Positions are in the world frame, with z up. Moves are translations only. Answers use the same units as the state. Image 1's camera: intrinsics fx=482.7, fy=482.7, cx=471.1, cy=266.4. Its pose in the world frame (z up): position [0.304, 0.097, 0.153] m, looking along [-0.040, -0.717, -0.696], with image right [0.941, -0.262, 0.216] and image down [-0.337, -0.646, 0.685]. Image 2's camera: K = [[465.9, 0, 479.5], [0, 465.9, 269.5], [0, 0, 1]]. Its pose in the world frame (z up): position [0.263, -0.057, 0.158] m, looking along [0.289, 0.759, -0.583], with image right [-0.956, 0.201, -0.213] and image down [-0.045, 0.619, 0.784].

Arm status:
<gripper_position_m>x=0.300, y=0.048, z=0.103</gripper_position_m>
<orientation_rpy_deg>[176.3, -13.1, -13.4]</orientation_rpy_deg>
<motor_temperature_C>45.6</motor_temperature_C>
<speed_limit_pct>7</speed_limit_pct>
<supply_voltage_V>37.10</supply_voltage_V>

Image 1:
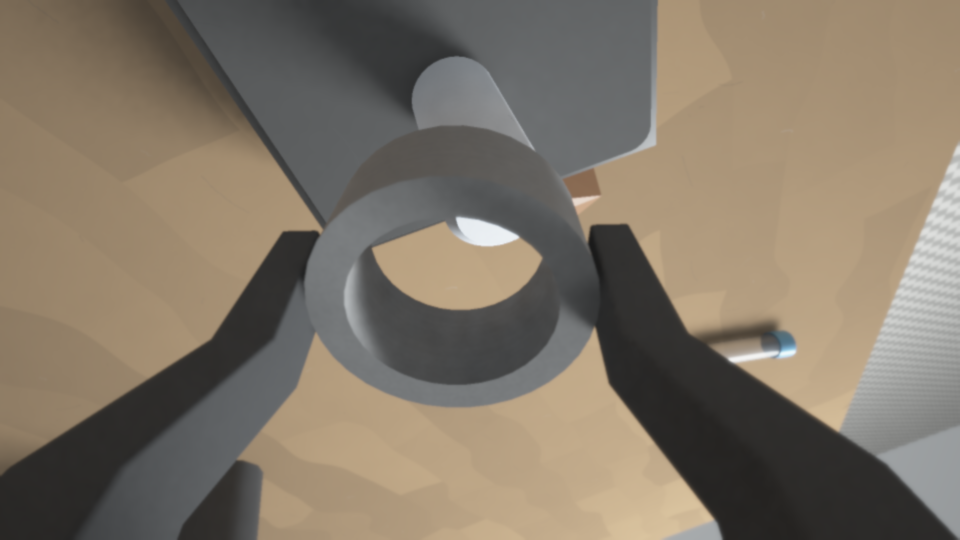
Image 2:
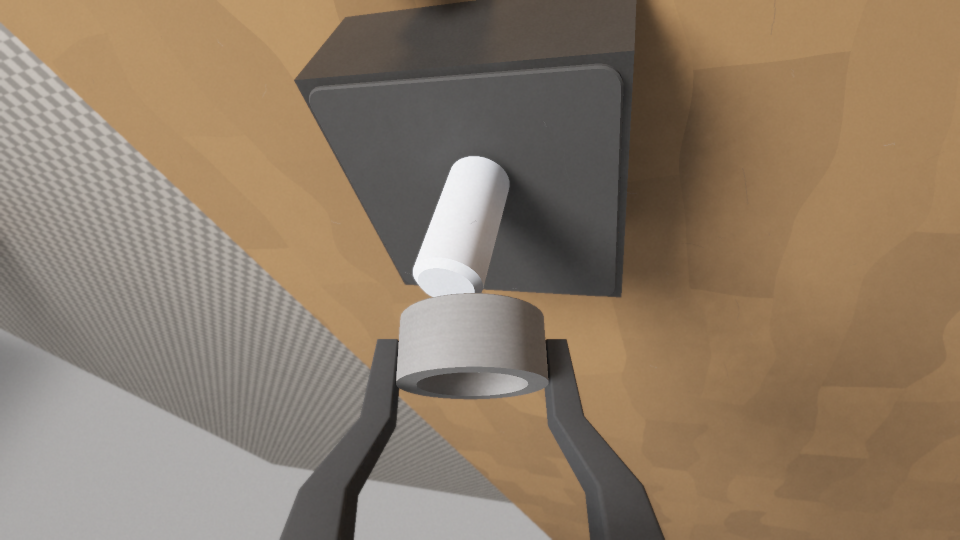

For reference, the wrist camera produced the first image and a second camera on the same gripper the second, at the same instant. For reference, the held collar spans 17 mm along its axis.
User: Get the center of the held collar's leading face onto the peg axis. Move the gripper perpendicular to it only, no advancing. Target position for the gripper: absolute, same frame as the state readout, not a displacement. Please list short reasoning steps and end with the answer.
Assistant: Now at x=0.300, y=0.048, z=0.103
Move by x=0.009, y=-0.004, z=0.000
x: 0.300 + 0.009 = 0.309
y: 0.048 - 0.004 = 0.044
z: 0.103 + 0.000 = 0.103
Answer: x=0.309, y=0.044, z=0.103
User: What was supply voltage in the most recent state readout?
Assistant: 37.10 V
